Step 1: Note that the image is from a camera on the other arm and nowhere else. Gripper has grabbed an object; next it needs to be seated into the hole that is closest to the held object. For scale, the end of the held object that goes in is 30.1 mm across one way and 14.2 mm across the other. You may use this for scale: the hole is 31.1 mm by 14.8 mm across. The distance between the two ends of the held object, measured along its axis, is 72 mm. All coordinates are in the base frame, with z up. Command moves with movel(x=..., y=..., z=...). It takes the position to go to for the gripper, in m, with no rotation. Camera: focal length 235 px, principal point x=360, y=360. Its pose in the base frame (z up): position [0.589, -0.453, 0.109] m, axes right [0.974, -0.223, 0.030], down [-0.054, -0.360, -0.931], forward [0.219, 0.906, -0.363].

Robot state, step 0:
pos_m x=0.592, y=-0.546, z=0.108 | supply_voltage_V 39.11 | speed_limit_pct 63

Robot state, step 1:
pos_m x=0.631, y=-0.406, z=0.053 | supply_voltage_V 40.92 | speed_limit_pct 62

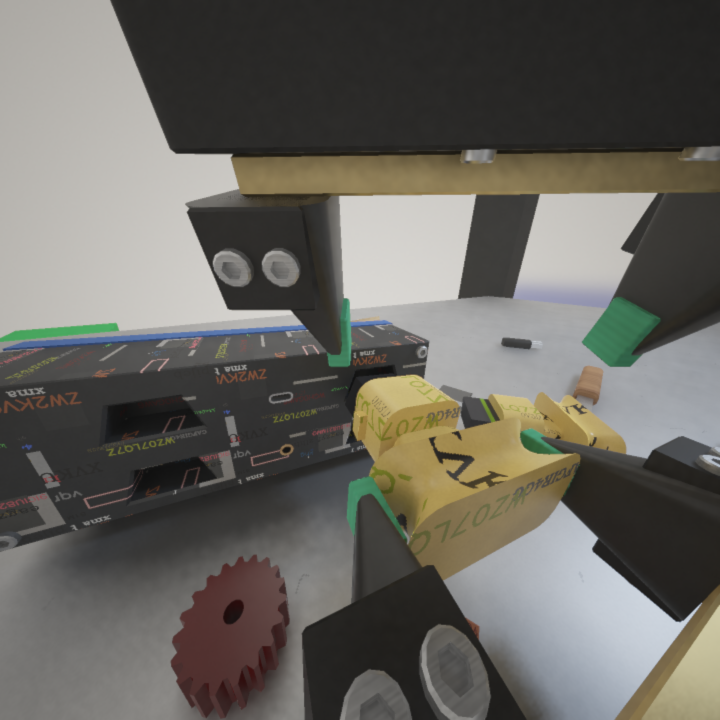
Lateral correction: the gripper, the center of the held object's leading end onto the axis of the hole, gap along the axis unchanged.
movel(x=0.633, y=-0.406, z=0.054)
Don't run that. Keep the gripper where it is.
movel(x=0.631, y=-0.406, z=0.053)
